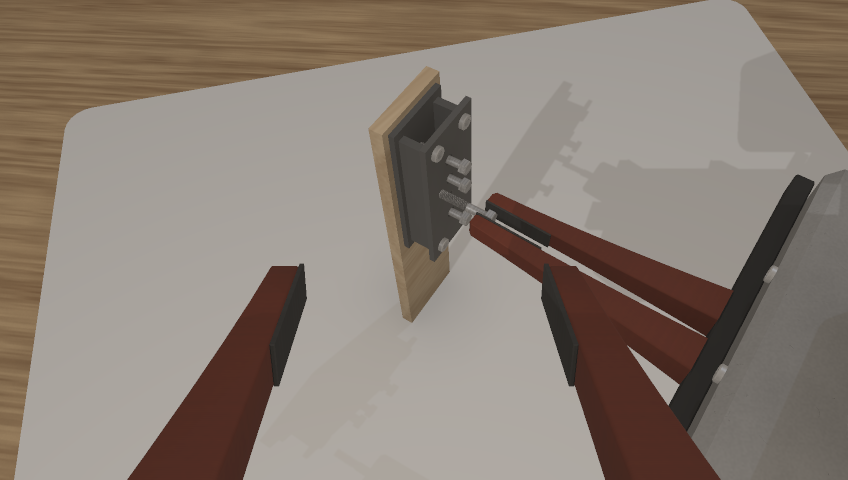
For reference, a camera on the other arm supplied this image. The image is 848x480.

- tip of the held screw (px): (441, 193)
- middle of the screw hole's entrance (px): (450, 195)
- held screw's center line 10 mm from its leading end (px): (468, 207)
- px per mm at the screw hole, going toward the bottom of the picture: 2.8
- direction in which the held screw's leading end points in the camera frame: [-0.84, -0.45, 0.31]
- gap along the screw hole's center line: 5.8 mm
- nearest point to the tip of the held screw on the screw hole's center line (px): (464, 202)
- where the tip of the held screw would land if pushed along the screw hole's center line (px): (425, 185)
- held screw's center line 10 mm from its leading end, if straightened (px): (467, 206)

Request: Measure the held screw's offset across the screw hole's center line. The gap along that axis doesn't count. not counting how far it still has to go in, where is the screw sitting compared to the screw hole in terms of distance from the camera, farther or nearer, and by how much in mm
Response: nearer, 24.5 mm

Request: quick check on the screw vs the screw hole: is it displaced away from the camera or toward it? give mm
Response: toward the camera, 24.5 mm
